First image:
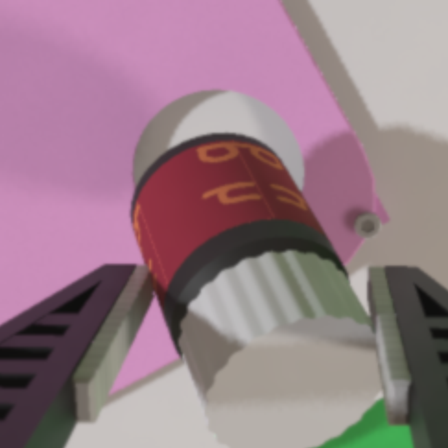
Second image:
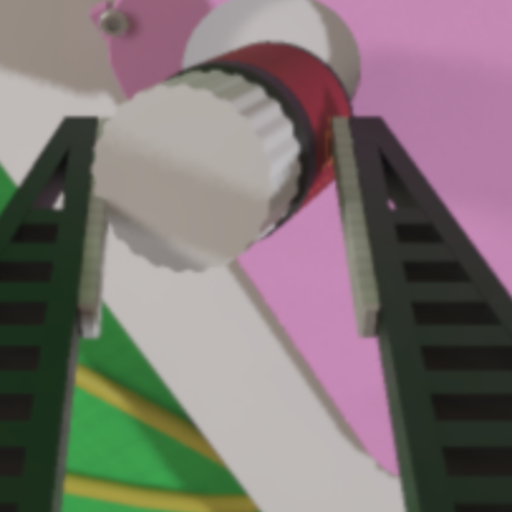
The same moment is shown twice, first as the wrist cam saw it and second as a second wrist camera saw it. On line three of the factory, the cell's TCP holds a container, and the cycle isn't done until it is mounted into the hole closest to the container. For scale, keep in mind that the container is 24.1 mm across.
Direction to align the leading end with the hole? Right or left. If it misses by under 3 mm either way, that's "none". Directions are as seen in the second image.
none

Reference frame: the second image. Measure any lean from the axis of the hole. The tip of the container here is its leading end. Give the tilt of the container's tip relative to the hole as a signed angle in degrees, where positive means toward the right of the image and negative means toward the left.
+17°

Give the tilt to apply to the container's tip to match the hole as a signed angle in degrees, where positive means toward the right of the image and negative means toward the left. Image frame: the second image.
-17°

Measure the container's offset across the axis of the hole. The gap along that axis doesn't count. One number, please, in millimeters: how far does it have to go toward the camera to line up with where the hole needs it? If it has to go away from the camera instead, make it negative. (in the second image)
+0.7 mm

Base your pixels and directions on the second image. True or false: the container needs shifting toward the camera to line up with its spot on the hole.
True

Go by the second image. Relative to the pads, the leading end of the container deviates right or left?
right

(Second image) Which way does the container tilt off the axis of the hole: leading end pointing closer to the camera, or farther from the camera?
farther

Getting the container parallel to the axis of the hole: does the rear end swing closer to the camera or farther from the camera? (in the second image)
farther
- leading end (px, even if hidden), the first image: (208, 195)
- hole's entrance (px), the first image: (218, 175)
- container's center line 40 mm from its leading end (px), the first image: (297, 386)
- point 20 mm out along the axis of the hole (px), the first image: (209, 212)
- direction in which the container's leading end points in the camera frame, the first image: [-0.33, -0.59, 0.74]
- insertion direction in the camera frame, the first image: [-0.01, -0.33, 0.95]
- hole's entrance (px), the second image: (271, 70)
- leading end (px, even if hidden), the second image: (277, 120)
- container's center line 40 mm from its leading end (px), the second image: (182, 178)
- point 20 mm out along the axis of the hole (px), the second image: (274, 137)
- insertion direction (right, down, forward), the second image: [0.03, -0.49, 0.87]
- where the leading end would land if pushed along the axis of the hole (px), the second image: (275, 74)
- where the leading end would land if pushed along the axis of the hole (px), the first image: (214, 171)
